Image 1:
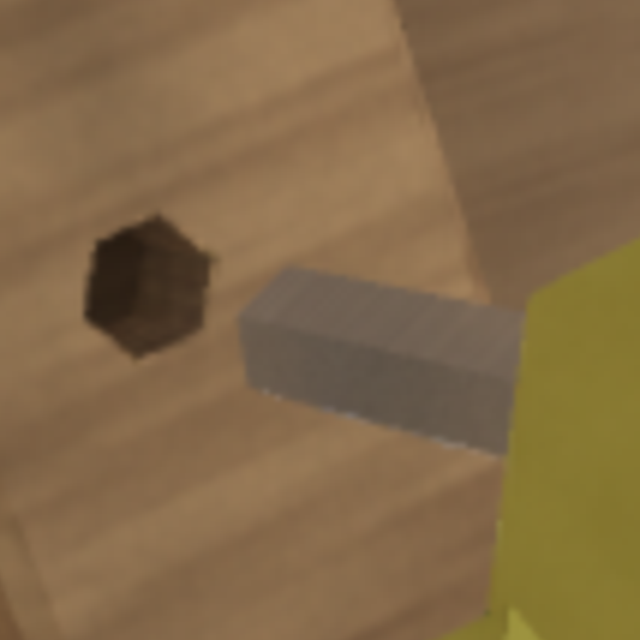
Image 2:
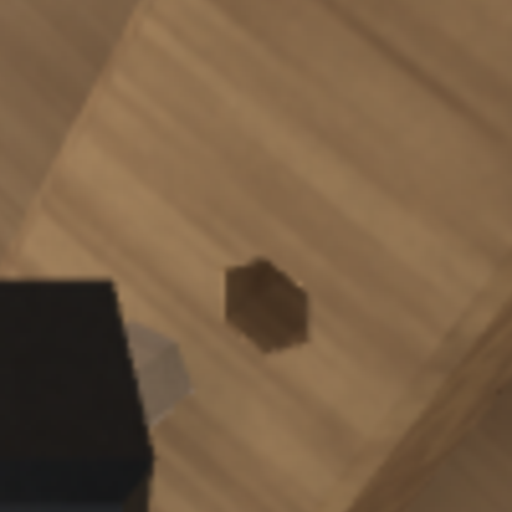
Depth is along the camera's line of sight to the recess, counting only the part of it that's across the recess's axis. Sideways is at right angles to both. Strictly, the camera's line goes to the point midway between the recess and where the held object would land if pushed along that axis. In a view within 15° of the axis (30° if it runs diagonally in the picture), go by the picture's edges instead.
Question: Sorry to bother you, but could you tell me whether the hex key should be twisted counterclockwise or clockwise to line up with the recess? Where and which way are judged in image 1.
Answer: Clockwise
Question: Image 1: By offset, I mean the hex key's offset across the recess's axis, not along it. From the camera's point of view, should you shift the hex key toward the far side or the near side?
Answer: The near side
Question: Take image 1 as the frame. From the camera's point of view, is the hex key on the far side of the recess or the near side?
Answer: The far side
